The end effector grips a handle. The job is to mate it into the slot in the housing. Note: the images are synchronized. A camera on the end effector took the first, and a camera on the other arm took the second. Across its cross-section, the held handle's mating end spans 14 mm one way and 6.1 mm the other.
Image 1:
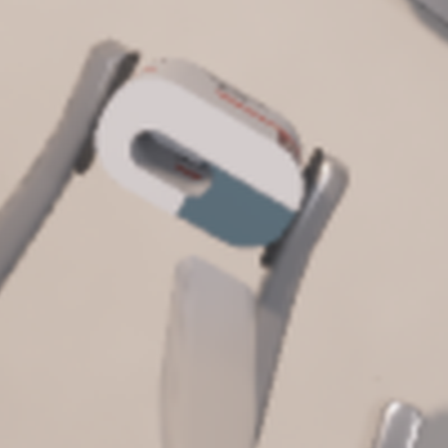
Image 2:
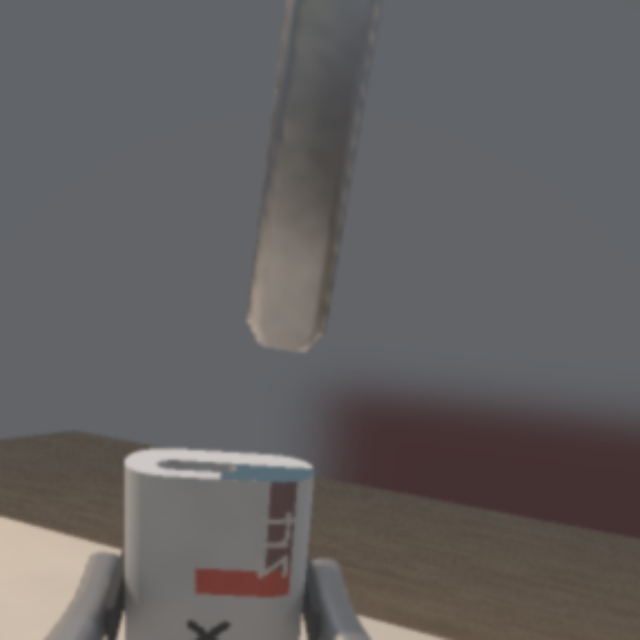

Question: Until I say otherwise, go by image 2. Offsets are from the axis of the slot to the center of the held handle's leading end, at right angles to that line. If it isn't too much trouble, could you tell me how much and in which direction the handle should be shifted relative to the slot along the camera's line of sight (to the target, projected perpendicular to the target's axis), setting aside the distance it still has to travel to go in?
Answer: 9.0 mm away from the camera

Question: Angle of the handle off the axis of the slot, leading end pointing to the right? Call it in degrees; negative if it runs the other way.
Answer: -5

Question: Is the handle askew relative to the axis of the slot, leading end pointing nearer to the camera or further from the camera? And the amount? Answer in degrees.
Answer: 4 degrees further

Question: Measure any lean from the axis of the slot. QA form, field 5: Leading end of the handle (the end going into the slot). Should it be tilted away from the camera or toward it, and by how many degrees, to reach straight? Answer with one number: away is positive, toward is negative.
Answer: -4°
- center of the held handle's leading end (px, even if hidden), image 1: (215, 278)
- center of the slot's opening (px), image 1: (171, 162)
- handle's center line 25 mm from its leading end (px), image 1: (212, 333)
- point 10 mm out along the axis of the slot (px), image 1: (166, 171)
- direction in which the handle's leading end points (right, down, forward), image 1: [-0.09, -0.46, 0.89]
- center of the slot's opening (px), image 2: (196, 465)
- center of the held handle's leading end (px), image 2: (282, 347)
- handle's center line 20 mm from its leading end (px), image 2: (301, 225)
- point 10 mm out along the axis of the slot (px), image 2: (197, 415)
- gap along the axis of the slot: 24.6 mm
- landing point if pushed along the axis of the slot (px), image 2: (273, 483)
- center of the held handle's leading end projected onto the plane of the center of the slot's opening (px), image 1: (223, 247)

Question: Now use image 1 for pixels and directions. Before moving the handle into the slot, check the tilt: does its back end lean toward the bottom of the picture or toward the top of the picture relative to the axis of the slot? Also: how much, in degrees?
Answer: 6 degrees down
